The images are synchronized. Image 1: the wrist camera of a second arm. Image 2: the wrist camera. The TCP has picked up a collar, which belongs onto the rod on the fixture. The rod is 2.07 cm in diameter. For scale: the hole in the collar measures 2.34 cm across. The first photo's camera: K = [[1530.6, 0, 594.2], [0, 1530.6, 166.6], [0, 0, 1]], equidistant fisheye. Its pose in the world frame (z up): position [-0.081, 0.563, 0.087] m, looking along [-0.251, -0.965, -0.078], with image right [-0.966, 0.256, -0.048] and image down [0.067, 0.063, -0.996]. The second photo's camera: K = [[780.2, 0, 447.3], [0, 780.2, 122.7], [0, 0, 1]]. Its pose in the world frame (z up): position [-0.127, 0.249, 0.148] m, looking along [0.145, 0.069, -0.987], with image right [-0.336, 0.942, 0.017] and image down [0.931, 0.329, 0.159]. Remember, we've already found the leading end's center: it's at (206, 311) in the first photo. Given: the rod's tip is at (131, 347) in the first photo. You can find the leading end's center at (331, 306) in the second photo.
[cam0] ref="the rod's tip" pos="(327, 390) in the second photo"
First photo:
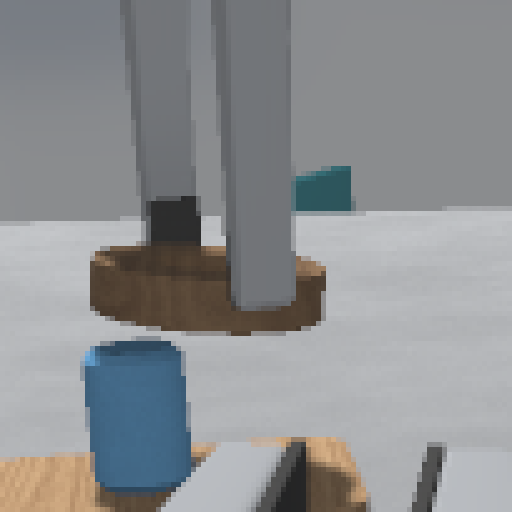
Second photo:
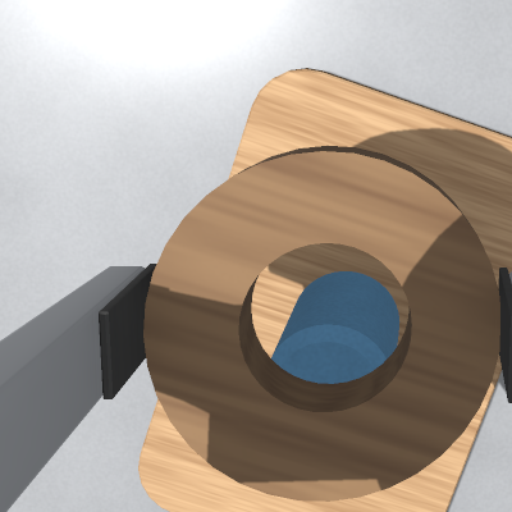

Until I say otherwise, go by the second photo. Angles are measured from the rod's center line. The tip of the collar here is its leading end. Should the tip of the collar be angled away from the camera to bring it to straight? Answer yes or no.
no
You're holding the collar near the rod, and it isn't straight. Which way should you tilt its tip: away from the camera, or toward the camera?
toward
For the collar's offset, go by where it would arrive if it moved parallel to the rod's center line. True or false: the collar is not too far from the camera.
True
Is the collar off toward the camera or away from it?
toward
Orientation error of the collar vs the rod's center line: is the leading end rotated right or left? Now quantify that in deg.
1.8° left
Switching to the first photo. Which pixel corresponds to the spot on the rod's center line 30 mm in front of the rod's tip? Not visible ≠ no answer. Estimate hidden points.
(118, 199)
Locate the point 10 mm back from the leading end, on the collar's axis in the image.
(209, 263)
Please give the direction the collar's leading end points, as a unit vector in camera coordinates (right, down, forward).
[-0.08, 0.99, 0.07]
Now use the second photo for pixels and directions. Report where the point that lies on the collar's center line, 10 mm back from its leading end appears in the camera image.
(326, 327)
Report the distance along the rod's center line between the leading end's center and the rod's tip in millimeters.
5.5 mm
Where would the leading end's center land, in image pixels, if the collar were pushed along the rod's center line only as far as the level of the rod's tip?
(335, 293)
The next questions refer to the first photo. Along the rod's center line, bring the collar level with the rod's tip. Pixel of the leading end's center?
(208, 338)
